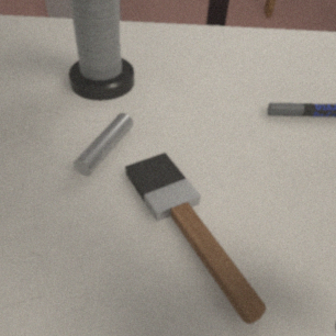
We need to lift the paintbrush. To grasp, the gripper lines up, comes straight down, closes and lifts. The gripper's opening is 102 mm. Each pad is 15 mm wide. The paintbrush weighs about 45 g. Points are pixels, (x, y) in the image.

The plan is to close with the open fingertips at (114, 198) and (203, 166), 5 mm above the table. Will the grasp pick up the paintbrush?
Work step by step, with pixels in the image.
Way in: clear.
The fingers overlap it by 7 mm from their tips.
Width at the pads: 47 mm
Once gripped, the pads press on it head-on.
Weight: about 45 g
Center of mass: (180, 211), 43 mm horizontally from the middle of where it's gripped
The pads can hold that.
Answer: Yes.
